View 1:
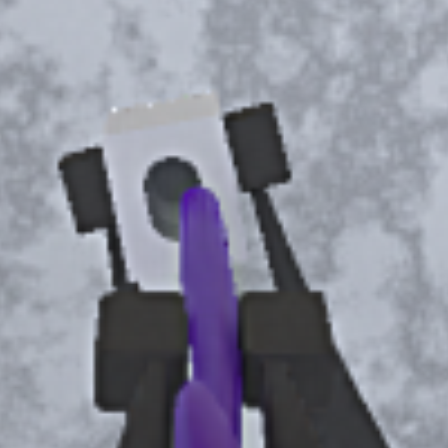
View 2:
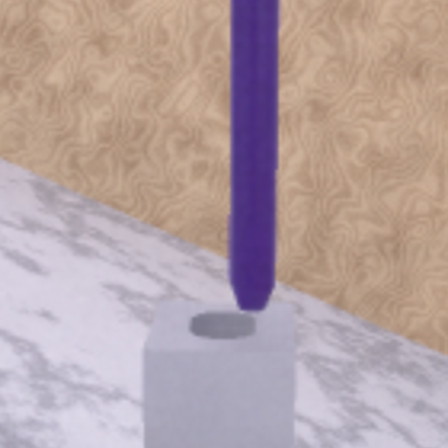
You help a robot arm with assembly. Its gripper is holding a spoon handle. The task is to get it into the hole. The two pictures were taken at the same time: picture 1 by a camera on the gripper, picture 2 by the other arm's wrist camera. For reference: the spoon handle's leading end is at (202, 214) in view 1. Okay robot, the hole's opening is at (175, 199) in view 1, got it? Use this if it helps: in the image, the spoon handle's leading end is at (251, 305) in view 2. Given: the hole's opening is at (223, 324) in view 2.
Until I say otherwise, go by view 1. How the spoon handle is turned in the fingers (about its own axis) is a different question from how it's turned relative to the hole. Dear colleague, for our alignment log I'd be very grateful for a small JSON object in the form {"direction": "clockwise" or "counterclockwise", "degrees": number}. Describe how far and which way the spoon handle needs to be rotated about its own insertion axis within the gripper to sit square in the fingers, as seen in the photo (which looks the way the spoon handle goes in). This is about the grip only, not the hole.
{"direction": "clockwise", "degrees": 15}

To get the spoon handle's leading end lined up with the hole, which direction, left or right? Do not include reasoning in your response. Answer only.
left

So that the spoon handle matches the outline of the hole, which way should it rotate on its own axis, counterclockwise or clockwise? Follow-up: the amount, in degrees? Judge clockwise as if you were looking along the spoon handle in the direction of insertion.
4° clockwise
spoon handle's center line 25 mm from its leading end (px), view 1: (205, 245)
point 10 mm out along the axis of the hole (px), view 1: (175, 209)
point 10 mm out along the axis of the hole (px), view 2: (223, 262)
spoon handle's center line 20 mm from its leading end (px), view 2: (253, 175)
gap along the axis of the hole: 4 mm
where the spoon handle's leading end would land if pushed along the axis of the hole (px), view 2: (251, 330)
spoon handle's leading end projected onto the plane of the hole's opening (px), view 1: (202, 210)
